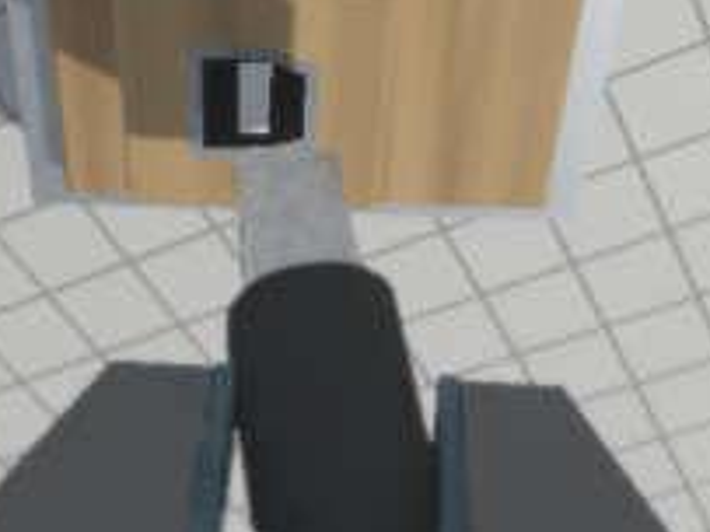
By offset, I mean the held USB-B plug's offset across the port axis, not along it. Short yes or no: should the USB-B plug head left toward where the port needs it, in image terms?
Yes
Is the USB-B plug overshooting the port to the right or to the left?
right
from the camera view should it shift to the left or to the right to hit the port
to the left
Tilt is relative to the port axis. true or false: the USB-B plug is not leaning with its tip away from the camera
true
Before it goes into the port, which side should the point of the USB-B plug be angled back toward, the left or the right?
It should be angled back toward the right.
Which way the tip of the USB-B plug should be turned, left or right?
It should be turned to the right.
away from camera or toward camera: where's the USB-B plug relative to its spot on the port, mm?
away from camera, 1.9 mm
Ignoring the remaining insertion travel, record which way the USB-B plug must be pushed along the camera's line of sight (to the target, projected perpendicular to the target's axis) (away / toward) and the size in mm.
Toward, 1.9 mm
